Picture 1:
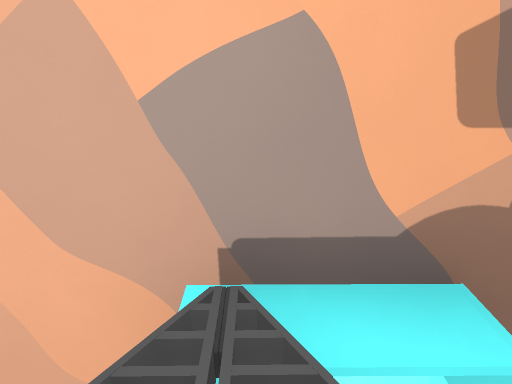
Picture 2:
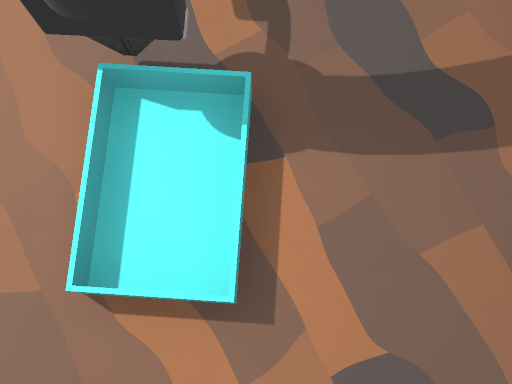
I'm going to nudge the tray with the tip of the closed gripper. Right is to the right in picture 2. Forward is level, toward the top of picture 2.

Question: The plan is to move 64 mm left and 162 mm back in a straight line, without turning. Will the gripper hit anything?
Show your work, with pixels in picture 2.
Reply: Path of the gripper's tip: [130, 50] to [31, 253]
Height above the table: 28 mm to 28 mm
After 13 mm, a finger hits the tray at [104, 63].
Answer: Yes.
